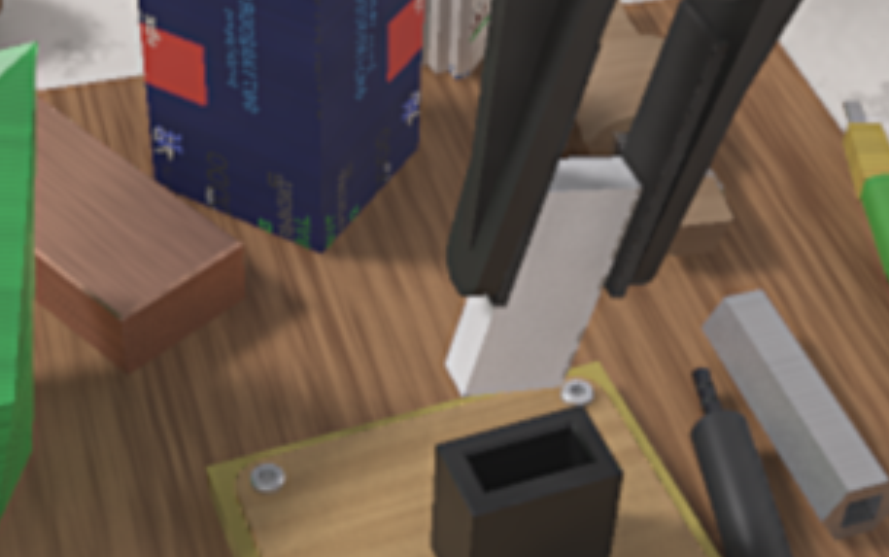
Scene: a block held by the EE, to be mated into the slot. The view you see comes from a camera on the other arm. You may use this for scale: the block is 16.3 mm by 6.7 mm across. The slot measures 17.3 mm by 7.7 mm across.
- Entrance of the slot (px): (529, 456)
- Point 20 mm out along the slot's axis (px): (539, 364)
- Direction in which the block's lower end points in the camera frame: [-0.26, 0.76, 0.60]
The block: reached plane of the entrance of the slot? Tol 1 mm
No
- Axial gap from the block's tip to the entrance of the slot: 13.2 mm
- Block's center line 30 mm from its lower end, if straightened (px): (517, 222)
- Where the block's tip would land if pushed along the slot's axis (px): (498, 435)
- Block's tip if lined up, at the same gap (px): (536, 396)
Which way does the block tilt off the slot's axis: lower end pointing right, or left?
Left
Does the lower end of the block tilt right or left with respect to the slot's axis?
Left
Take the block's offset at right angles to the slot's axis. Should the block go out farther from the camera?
No
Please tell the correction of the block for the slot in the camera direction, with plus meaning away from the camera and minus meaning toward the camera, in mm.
-3.4 mm
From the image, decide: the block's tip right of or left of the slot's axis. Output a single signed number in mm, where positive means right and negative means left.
-4.9
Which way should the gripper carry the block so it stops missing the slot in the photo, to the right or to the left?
It should carry it to the right.
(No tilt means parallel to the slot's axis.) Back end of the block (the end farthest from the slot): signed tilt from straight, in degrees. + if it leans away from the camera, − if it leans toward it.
6°
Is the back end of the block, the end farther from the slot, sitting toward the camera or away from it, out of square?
Away from it
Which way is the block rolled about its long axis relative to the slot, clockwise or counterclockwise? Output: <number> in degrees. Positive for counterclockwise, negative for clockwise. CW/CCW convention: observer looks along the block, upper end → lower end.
0
